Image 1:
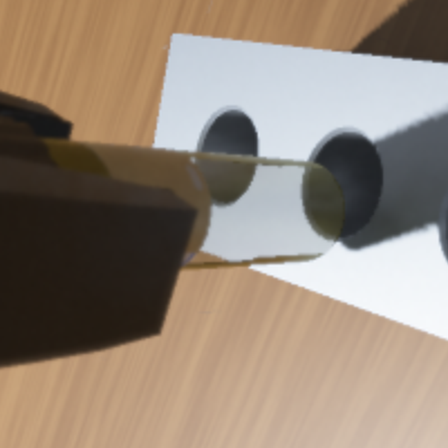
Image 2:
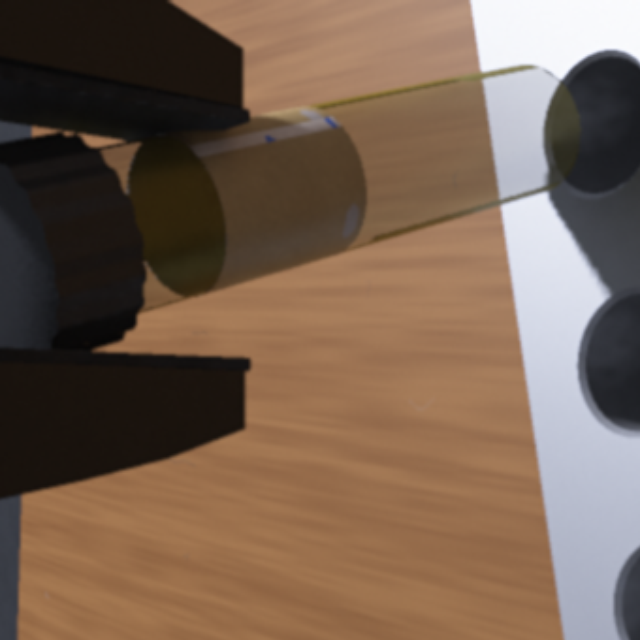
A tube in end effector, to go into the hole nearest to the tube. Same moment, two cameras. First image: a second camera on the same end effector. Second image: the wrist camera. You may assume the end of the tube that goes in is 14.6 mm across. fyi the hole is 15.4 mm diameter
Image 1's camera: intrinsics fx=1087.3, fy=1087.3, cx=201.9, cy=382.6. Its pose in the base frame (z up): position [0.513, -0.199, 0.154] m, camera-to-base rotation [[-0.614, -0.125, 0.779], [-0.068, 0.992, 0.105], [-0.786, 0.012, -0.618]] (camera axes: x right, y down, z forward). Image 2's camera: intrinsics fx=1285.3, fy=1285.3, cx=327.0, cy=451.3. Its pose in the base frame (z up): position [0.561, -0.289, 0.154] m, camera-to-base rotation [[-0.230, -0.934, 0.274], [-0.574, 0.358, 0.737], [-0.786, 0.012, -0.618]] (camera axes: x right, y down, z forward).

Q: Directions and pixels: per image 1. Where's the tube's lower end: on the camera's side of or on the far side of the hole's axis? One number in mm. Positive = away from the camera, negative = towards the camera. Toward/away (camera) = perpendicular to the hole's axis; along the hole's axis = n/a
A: 0.9
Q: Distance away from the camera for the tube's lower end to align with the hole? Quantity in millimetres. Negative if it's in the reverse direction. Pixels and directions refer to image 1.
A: -0.9
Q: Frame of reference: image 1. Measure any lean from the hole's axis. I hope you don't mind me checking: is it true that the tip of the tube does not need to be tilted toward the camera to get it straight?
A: No
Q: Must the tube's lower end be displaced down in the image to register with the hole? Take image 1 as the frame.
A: no
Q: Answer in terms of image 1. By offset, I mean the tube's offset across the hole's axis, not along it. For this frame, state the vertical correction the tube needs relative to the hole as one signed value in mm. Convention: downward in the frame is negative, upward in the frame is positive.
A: +4.6 mm
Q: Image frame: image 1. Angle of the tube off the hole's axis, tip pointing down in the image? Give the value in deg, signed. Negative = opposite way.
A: -3
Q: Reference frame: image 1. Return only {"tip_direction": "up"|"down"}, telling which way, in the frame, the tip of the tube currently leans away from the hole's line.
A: {"tip_direction": "up"}
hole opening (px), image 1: [340, 184]
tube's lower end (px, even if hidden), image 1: [303, 211]
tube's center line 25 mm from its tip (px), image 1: [204, 211]
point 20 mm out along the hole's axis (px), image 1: [236, 169]
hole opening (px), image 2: [597, 124]
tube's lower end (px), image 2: [533, 128]
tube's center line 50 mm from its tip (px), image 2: [184, 215]
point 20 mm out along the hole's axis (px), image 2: [472, 96]
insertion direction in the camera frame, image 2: [0.79, -0.01, 0.62]
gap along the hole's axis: 5.7 mm
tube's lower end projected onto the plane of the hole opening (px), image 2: [566, 135]
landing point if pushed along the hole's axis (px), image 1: [331, 215]
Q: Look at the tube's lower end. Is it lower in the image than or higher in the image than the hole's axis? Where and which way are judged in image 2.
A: lower
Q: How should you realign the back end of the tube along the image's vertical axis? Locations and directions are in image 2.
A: Tilt it up
